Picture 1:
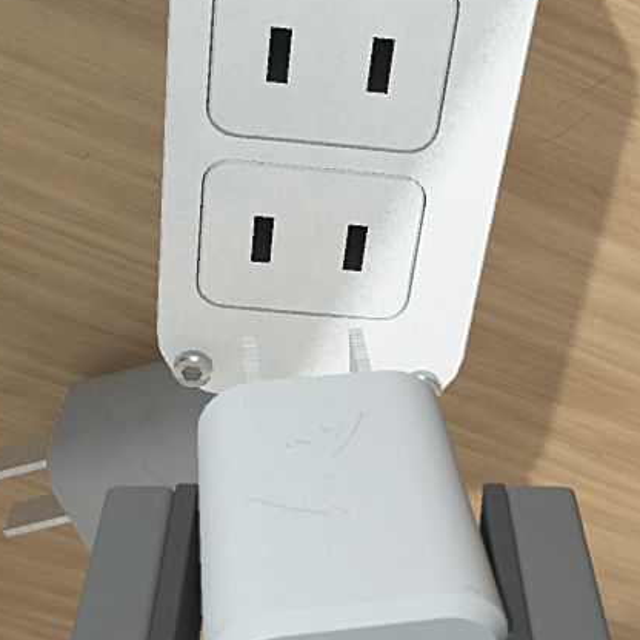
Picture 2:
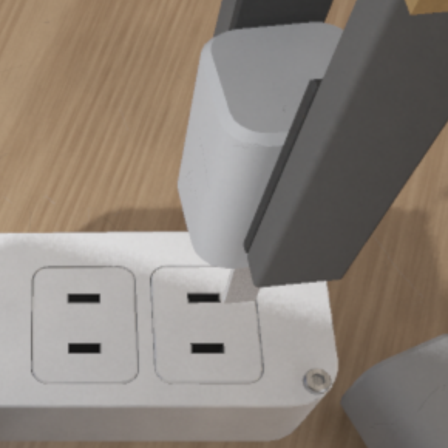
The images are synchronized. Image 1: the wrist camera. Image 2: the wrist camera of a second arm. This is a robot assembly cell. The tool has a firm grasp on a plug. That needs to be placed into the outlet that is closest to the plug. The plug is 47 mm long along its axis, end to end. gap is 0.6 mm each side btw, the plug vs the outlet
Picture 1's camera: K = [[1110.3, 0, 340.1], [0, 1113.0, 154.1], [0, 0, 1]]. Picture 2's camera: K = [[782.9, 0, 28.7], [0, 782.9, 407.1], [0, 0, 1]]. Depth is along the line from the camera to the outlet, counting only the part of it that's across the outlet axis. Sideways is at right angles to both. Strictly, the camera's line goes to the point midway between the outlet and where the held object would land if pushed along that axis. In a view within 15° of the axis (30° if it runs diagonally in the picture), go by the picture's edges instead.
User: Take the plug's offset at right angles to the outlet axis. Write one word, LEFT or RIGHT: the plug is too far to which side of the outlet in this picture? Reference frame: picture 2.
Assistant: RIGHT
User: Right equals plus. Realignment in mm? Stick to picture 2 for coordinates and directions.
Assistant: -1.3 mm
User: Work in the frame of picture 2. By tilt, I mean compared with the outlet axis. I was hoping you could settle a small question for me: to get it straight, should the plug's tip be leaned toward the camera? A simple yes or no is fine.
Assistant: No
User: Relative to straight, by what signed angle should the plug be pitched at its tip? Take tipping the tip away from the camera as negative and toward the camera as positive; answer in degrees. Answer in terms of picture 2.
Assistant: -7°
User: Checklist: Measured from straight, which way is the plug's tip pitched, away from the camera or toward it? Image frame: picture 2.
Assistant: The tip is pitched 7° toward the camera.
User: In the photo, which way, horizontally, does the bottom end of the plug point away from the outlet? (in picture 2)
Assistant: Right
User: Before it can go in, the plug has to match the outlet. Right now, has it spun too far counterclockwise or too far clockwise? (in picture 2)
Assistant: counterclockwise
